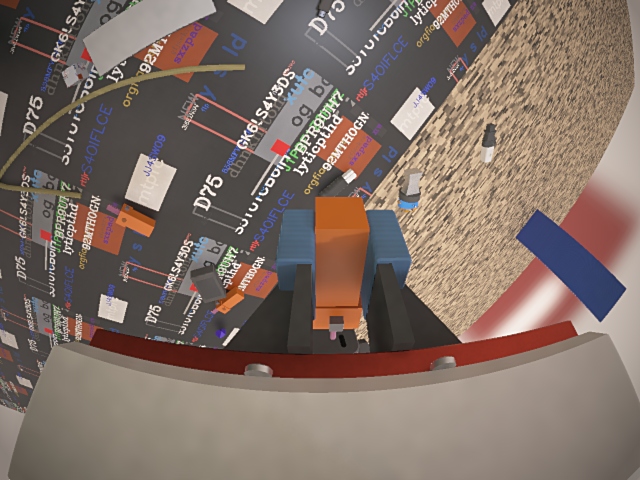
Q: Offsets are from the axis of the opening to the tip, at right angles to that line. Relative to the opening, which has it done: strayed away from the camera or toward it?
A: toward

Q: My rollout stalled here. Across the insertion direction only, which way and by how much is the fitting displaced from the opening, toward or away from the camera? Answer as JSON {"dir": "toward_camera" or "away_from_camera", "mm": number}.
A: {"dir": "toward_camera", "mm": 6.0}

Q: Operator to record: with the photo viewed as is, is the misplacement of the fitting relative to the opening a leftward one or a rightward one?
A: Leftward

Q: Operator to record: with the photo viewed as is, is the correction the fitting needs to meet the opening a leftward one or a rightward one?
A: Rightward

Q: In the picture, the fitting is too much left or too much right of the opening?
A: Too much left

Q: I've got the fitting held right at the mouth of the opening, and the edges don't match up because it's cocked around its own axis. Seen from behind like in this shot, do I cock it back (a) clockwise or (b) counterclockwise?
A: b

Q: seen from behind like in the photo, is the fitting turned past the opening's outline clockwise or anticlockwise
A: clockwise

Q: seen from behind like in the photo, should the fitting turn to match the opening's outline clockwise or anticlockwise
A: anticlockwise
